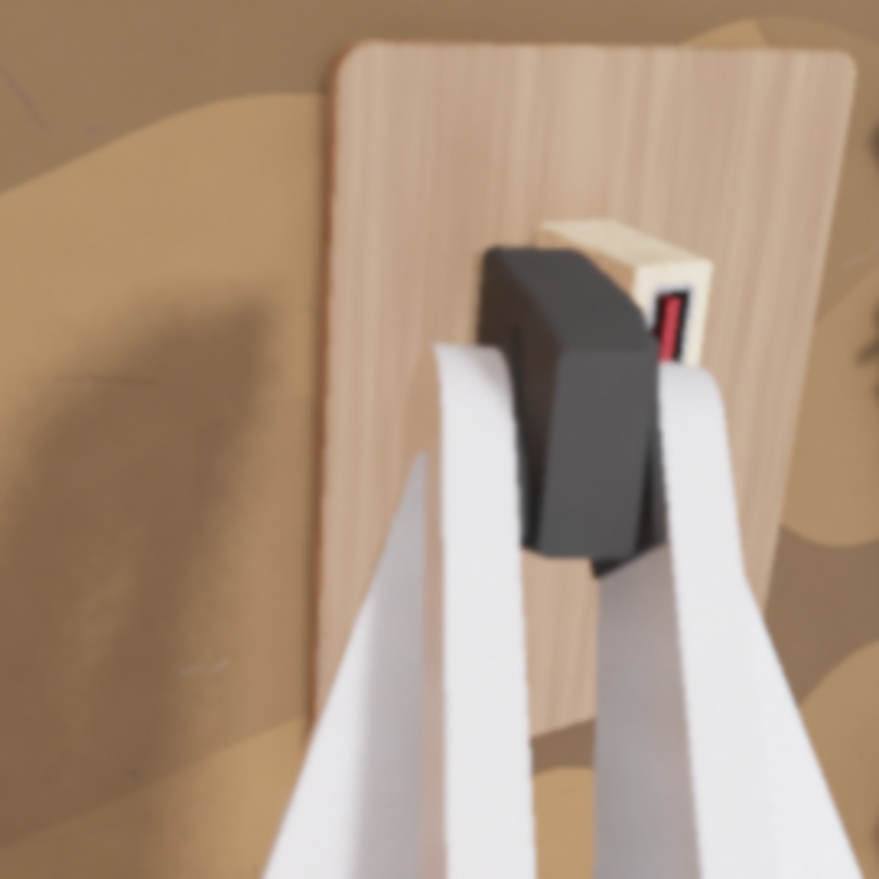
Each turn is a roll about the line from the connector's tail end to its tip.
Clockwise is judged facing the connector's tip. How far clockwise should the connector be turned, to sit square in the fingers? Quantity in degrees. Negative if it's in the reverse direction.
-3.4

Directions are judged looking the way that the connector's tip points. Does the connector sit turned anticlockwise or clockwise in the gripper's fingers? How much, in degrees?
3.4° anticlockwise

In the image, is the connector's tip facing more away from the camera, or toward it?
away

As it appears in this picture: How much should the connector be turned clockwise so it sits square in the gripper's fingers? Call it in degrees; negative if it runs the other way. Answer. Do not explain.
3.4
